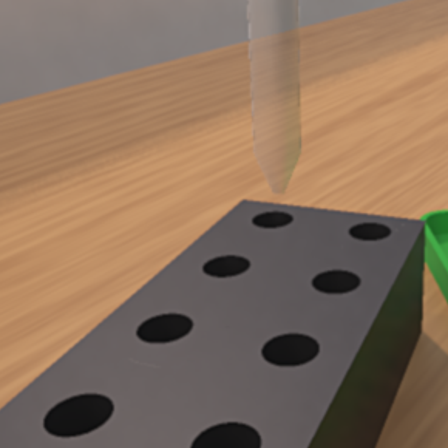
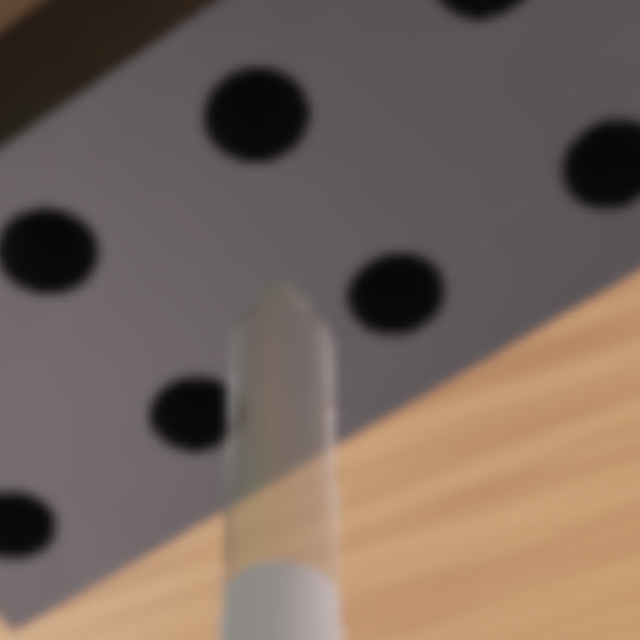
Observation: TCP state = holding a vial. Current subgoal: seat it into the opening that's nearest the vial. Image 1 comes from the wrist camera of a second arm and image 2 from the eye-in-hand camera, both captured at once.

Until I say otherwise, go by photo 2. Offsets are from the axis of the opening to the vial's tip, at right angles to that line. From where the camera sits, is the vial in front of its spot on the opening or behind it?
behind
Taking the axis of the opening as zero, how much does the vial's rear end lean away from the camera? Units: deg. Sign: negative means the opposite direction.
+3
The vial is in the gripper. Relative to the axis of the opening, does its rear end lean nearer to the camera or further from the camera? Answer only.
Further
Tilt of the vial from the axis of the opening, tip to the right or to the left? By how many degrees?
5° right
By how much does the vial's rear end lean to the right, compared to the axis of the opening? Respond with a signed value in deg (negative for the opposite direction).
-5
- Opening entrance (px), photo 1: (290, 349)
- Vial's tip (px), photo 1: (278, 192)
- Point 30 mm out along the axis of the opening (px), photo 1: (283, 225)
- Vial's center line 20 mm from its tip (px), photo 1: (275, 91)
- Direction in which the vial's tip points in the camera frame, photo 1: [-0.01, 0.95, 0.32]
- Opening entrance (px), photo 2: (256, 115)
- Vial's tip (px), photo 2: (281, 290)
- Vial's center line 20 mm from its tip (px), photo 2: (280, 424)
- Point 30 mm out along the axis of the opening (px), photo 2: (275, 247)
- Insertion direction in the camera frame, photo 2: [-0.06, -0.54, 0.84]
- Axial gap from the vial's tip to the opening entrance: 36.9 mm
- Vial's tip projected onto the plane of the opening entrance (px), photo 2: (257, 121)
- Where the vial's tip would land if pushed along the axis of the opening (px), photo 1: (288, 347)
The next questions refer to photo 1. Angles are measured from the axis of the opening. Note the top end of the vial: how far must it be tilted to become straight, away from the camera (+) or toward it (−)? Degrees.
-6°
